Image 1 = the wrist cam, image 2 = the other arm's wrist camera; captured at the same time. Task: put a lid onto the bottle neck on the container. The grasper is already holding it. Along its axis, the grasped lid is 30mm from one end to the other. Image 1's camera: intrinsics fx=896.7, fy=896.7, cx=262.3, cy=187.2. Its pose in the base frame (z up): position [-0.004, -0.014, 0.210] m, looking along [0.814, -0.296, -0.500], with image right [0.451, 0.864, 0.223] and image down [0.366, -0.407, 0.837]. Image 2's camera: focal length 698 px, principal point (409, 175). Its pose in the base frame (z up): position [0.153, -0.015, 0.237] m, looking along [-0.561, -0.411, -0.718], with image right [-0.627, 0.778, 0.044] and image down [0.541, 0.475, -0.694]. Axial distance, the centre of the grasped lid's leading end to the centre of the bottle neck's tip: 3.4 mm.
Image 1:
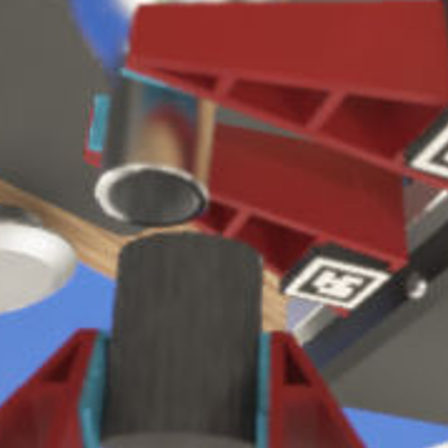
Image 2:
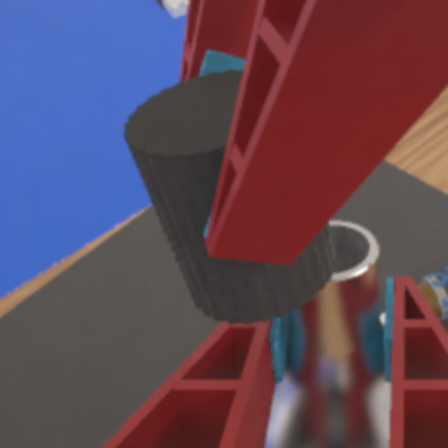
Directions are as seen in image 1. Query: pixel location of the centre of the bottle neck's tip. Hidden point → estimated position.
(152, 199)
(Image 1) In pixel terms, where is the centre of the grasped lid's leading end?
(191, 260)
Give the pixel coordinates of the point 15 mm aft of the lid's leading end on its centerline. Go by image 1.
(185, 350)
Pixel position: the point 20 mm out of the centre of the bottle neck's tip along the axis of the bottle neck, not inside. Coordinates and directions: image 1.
(139, 318)
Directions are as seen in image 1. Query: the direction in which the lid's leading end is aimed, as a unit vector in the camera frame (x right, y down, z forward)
[0.02, -0.89, 0.45]
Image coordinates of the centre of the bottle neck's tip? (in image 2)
(329, 248)
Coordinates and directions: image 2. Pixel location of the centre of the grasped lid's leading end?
(264, 269)
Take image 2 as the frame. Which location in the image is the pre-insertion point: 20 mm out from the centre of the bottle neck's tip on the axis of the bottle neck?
(322, 148)
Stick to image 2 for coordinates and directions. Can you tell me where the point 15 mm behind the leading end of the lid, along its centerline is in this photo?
(239, 194)
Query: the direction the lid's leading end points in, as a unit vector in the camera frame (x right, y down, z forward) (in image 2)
[0.12, 0.82, 0.56]
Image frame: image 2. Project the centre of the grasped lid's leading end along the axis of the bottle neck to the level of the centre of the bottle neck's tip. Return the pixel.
(266, 285)
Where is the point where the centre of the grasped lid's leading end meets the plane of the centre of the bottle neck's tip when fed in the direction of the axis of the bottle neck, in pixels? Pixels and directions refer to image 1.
(192, 242)
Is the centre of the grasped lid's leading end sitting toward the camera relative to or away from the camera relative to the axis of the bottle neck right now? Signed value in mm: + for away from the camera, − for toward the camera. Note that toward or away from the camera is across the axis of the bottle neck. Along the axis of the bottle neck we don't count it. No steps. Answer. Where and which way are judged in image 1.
+11.8
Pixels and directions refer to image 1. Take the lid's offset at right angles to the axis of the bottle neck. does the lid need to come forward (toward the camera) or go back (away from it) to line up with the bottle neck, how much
forward, 11.8 mm
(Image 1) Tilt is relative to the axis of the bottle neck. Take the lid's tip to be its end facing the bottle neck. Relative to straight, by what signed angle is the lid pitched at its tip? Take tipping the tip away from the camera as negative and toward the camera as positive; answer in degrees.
+8°
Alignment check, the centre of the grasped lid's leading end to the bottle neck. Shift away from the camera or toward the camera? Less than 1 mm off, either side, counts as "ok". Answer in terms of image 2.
Away
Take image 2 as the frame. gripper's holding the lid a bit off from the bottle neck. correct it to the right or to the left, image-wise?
to the right
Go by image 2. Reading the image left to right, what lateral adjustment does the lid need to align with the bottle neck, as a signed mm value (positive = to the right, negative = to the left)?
+11.1 mm
